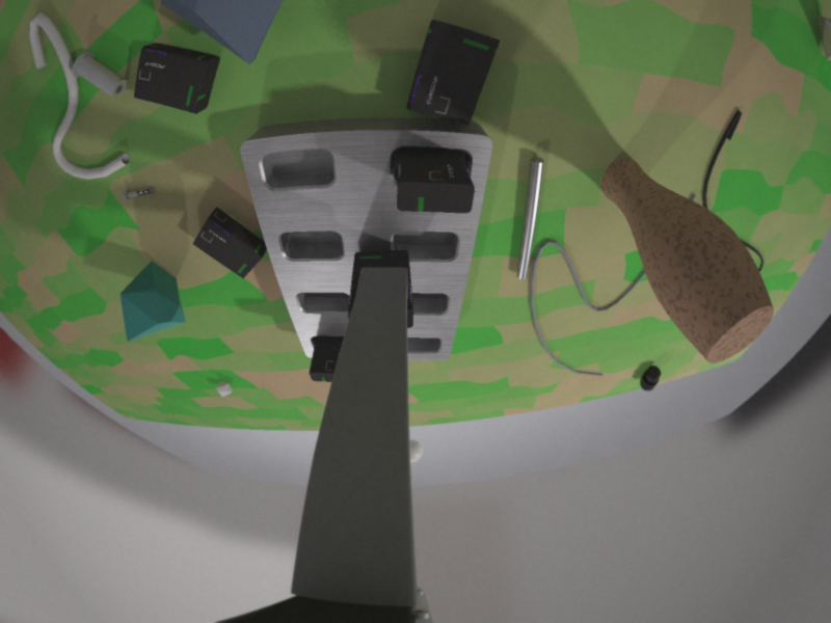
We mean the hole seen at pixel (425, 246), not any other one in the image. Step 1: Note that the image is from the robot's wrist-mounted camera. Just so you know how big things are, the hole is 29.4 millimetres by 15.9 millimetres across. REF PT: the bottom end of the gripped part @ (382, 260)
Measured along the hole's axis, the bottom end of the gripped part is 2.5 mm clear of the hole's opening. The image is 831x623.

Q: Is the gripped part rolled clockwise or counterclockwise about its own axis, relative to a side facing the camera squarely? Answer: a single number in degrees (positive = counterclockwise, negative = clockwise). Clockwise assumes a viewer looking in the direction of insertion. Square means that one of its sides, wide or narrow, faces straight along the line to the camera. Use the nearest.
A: 4
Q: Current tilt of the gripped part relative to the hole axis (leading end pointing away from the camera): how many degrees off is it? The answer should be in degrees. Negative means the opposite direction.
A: 2
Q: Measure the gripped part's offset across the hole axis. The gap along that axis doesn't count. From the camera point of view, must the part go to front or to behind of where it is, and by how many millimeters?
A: To front, 6.1 mm
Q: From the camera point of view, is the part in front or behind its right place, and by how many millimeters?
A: Behind, 6.1 mm
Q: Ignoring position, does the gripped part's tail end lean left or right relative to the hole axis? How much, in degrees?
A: 2 degrees right
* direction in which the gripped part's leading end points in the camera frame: [-0.06, -0.74, 0.67]
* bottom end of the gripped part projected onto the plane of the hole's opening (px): (382, 256)
